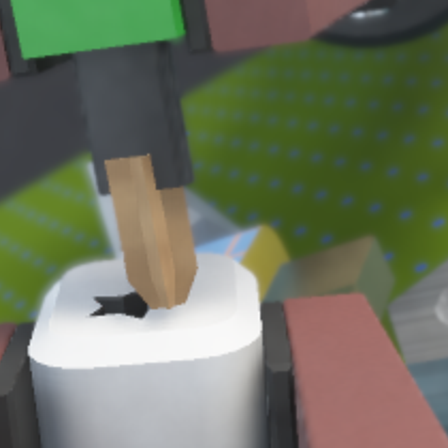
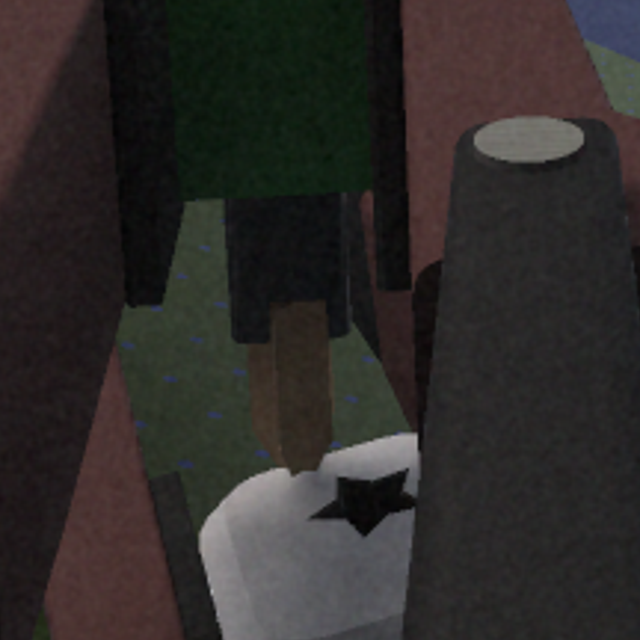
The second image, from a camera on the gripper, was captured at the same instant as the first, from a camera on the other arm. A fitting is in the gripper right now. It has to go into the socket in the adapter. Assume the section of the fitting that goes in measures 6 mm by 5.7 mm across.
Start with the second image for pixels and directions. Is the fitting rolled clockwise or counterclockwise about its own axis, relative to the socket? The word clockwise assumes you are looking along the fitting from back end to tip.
clockwise

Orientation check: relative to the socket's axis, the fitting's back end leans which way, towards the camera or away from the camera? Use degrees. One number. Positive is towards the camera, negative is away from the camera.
3

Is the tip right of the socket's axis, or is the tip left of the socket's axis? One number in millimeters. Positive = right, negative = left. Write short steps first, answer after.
Tip at [299, 465], socket at [369, 500]
Gap along the axis ≈ 1.3 mm
Pushed straight in, it lands at [302, 482]
Its miss has a component of 63.1 px left
Scale that way ≈ 14.53 px/mm
Offset = 63.1 / 14.53 = 4.3 mm
Answer: -4.3

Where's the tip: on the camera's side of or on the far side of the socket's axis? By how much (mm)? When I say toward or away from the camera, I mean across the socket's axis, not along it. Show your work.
The second image: tip at [299, 465], socket at [369, 500]
The first image: tip at [168, 304], socket at [129, 303]
Let g be the gap along the axis, d the offset away from the second image's camera, and s the offset to the right in the second image
s ≈ -4.3 mm
In the second image it looks 3.3 mm out along the axis: 0.86 g + 0.51 d + 0.01 s = 3.3
In the first image it looks -0.5 mm out along the axis: 0.94 g - 0.33 d + 0.07 s = -0.5
Solving: g = 1.3 mm, d = 4.3 mm
Answer: far side, 4.3 mm
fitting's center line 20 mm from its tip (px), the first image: [125, 75]
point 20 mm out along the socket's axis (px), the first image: [105, 83]
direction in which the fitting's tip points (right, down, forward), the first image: [0.15, 0.96, 0.25]
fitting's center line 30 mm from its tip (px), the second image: [276, 64]
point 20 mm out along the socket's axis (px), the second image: [326, 230]
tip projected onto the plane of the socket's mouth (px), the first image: [170, 319]

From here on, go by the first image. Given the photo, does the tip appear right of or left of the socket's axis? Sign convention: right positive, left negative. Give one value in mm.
3.4

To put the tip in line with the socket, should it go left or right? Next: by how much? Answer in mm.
left, 3.4 mm
